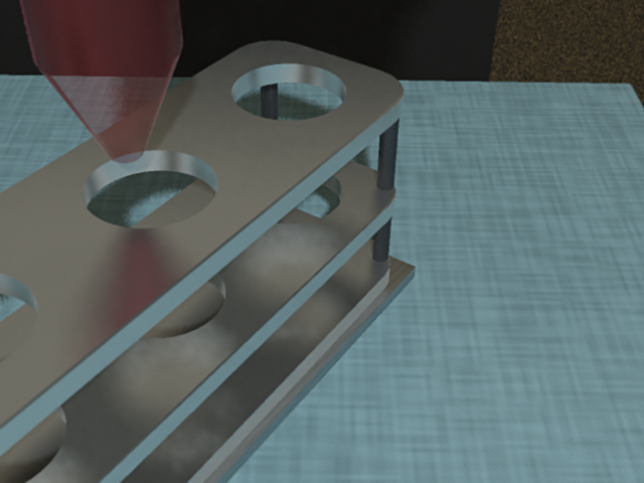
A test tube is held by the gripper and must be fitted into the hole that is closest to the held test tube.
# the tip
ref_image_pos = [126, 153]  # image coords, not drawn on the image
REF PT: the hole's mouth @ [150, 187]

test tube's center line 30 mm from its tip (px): [104, 23]
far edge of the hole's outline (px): [145, 151]
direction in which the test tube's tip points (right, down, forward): [-0.01, 0.74, 0.67]
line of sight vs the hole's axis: 55°
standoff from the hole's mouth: 1.02 cm
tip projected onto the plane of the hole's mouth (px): [132, 193]

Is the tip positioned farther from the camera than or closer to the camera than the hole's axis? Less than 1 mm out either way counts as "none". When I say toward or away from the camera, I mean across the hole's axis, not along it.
closer

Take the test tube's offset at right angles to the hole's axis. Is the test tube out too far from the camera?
No
